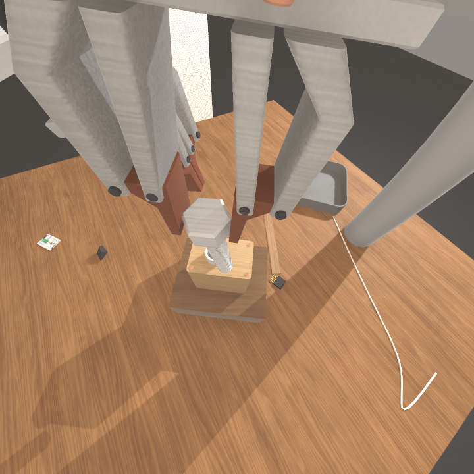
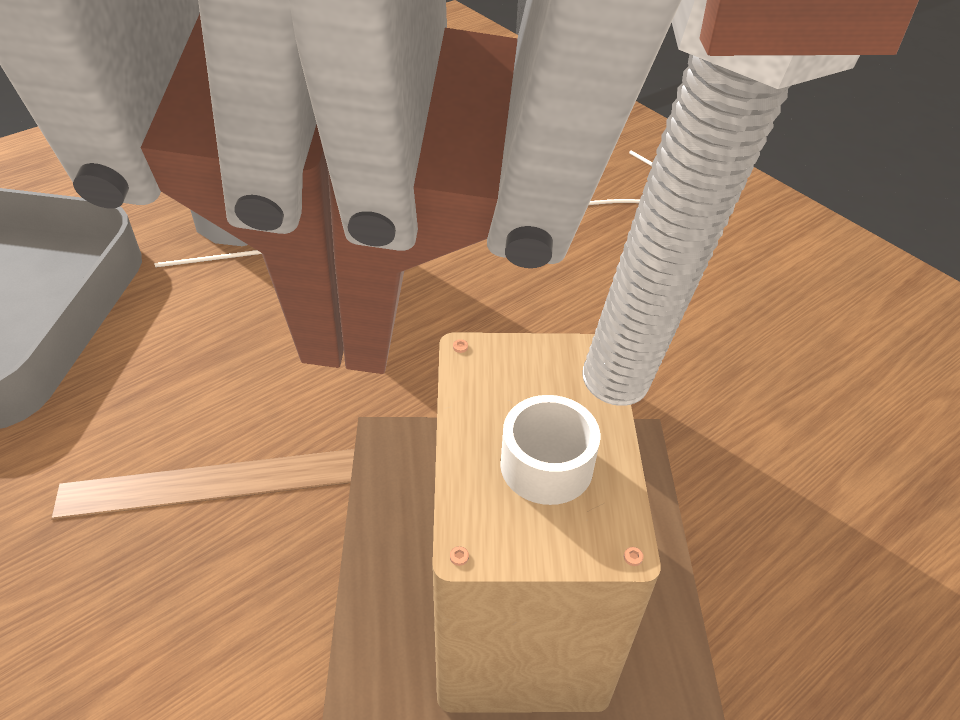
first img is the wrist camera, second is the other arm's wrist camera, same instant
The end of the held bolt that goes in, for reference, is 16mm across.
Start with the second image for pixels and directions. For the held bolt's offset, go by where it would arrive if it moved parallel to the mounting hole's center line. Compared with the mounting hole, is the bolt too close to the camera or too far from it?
Too far
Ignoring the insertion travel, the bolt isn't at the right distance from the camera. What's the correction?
Bring it closer to the camera.
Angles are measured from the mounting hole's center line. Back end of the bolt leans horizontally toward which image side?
Right
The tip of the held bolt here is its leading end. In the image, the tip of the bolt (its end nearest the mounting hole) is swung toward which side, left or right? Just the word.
left
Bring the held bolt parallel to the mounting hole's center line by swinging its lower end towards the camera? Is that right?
yes
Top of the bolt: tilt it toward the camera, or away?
Away
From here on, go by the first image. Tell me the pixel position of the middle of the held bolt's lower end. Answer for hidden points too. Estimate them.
[225, 266]
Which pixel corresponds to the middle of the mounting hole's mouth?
[214, 251]
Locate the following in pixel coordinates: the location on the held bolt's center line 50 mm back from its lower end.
[218, 248]
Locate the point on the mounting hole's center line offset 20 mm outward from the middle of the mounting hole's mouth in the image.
[213, 243]
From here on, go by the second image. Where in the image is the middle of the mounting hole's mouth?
[551, 431]
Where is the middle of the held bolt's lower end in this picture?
[615, 378]
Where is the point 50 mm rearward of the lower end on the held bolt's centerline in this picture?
[682, 213]
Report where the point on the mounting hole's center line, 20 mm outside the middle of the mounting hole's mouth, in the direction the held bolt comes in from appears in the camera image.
[560, 369]
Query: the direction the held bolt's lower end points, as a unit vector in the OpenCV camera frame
[-0.11, 0.61, 0.79]
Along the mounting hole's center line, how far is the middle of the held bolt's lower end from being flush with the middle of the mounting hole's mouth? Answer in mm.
2 mm
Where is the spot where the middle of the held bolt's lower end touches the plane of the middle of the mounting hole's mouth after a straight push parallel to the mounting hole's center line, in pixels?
[613, 386]
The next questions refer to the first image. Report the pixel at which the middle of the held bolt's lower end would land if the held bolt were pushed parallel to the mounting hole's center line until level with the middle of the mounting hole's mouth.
[225, 266]
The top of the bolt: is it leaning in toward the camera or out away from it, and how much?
In toward the camera, 3.2 degrees
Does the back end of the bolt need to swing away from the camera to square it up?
Yes
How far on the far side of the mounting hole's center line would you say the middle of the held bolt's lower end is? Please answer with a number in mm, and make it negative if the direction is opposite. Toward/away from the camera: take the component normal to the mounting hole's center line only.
-18
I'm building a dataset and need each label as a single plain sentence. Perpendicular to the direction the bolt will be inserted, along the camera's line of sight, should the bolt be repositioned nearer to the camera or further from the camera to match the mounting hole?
It should be repositioned further from the camera.
